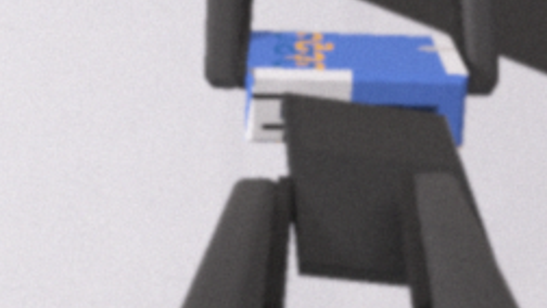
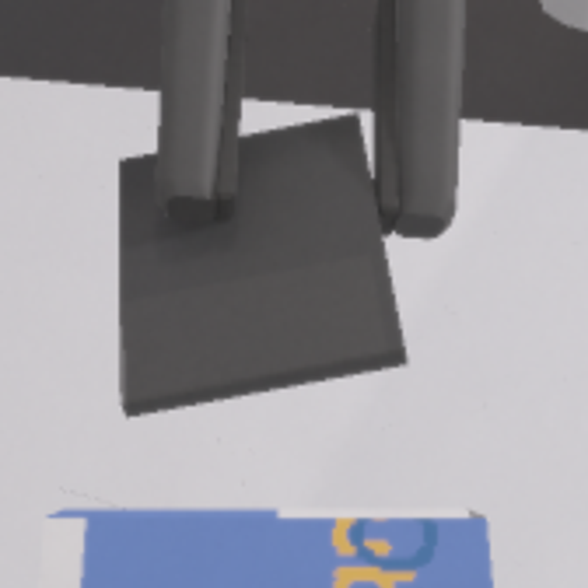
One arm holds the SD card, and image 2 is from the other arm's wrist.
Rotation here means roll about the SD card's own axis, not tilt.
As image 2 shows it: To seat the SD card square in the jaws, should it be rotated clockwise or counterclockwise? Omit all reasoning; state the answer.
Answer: clockwise
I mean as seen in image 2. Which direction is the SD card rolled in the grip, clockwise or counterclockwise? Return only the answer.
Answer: counterclockwise
